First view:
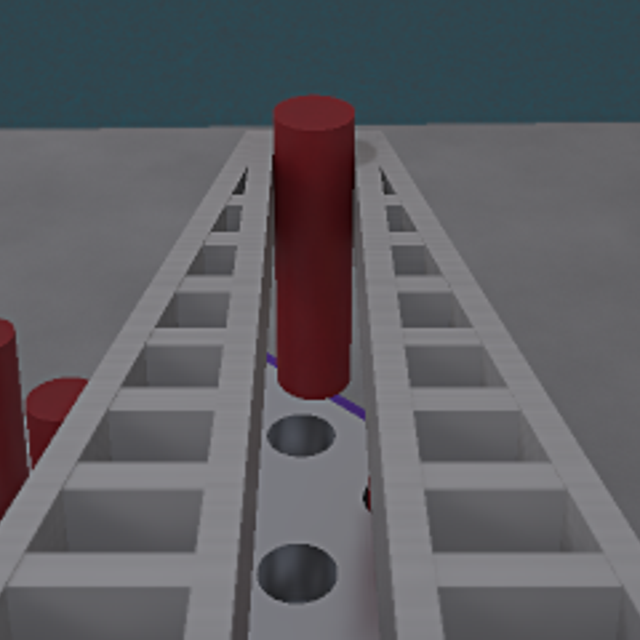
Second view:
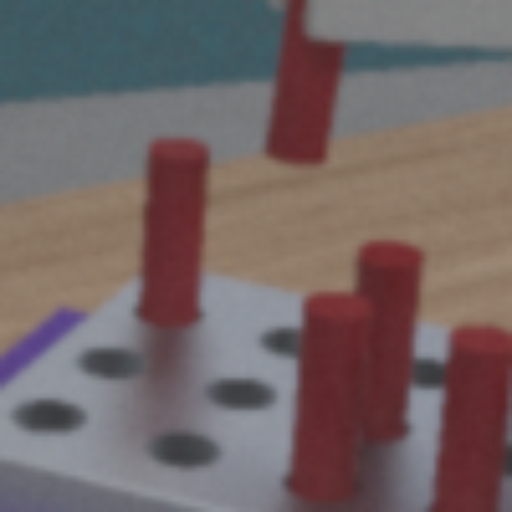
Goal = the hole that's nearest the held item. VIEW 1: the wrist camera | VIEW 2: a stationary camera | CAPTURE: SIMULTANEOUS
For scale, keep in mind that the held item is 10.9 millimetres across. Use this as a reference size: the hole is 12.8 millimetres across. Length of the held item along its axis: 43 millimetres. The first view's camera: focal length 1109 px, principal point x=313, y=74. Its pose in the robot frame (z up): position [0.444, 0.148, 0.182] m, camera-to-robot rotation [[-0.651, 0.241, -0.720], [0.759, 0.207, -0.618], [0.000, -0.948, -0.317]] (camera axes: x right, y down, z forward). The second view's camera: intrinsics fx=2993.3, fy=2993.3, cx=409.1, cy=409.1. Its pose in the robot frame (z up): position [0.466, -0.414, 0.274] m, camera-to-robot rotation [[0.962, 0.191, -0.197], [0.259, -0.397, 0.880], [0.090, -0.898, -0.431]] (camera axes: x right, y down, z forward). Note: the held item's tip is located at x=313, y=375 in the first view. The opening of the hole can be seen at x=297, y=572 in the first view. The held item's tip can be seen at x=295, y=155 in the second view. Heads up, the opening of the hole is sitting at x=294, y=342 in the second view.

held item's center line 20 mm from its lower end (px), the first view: x=313, y=260
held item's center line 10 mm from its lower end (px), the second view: x=304, y=100
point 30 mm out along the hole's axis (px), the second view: x=306, y=186
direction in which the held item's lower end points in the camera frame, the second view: [-0.17, 0.90, 0.39]
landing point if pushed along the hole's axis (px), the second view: x=281, y=337
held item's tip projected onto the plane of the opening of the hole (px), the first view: x=313, y=565
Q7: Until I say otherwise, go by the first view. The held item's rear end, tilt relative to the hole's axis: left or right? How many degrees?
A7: 0°
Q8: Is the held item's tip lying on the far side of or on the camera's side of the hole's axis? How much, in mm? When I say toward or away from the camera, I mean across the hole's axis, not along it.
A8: 1.4 mm to the far side
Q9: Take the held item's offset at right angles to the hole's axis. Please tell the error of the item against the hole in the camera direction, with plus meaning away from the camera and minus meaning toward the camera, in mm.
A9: +1.4 mm
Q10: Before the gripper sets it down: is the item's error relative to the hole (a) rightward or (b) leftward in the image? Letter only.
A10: a
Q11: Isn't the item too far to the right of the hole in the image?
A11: Yes
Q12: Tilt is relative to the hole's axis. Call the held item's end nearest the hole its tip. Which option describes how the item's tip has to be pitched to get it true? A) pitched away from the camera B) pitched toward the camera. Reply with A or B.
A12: B
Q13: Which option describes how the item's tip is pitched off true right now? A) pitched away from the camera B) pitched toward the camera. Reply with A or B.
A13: A
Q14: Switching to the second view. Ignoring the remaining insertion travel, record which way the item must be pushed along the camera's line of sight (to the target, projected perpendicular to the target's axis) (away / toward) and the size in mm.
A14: Toward, 1.7 mm
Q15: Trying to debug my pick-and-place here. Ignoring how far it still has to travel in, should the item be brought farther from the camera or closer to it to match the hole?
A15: Closer
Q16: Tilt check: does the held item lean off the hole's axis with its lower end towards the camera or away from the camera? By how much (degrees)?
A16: 2° towards
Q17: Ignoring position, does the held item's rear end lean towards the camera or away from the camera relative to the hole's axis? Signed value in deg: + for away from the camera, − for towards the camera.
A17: 2
